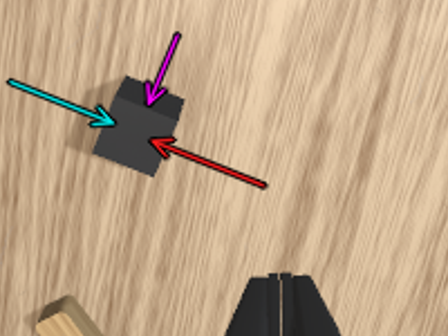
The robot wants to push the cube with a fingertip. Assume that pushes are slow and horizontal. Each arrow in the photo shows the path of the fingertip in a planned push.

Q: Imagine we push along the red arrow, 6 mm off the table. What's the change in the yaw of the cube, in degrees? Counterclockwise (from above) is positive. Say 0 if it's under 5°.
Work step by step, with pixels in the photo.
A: The push goes from (263, 185) to (153, 141).
In the photo, it goes mostly left.
The center of mass is at (139, 125). Projected to the push's height, it's at (142, 118).
The push's line passes below the center of mass.
Pushing left, below the center of mass, turns it clockwise.
Answer: -31
